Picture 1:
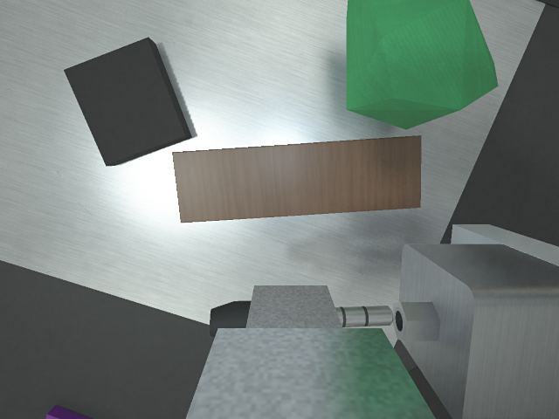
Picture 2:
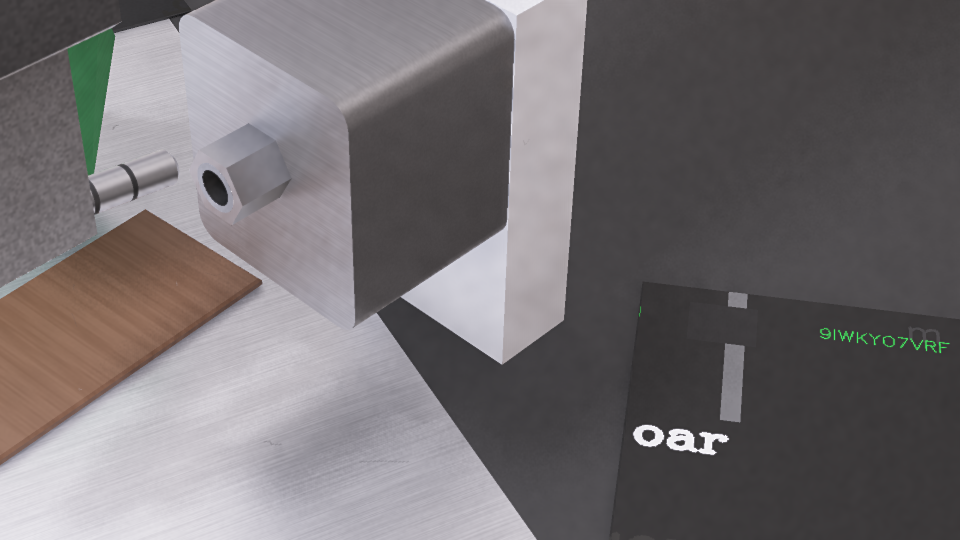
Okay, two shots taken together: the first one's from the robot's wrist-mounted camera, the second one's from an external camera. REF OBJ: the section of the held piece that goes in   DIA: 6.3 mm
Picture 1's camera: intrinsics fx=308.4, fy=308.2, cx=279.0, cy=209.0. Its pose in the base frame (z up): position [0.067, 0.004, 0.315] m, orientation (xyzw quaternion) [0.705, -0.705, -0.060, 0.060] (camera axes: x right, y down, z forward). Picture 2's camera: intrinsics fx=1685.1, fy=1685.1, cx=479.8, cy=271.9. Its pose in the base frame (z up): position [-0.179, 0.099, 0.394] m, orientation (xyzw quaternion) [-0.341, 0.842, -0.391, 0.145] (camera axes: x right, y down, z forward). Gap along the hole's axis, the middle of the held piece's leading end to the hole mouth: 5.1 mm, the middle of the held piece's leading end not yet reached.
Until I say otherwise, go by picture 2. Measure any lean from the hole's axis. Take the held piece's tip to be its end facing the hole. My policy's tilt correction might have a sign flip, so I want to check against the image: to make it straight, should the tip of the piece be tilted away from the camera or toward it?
The tip should be tilted toward the camera.
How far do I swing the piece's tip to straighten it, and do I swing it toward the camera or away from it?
4°, toward the camera
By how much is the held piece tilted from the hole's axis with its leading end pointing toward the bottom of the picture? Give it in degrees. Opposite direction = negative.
7
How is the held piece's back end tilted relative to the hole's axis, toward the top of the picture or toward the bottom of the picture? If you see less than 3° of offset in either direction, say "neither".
Up
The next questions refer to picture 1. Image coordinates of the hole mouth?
[399, 320]
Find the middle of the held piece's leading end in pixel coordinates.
[390, 315]
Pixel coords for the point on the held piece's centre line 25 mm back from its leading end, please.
[317, 318]
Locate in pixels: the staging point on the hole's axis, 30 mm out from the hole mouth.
[313, 320]
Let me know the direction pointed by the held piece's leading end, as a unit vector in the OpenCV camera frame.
[0.99, 0.01, 0.14]
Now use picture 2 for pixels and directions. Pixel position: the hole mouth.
[215, 187]
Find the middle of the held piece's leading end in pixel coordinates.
[171, 165]
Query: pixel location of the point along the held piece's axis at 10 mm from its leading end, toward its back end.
[122, 183]
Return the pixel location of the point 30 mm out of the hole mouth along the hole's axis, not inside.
[71, 268]
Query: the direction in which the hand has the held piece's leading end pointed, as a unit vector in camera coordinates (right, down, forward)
[0.70, -0.34, 0.62]
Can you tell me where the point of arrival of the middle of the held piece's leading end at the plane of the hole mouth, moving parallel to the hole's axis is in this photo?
[194, 153]
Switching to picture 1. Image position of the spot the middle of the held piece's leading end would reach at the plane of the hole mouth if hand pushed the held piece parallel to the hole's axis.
[405, 315]
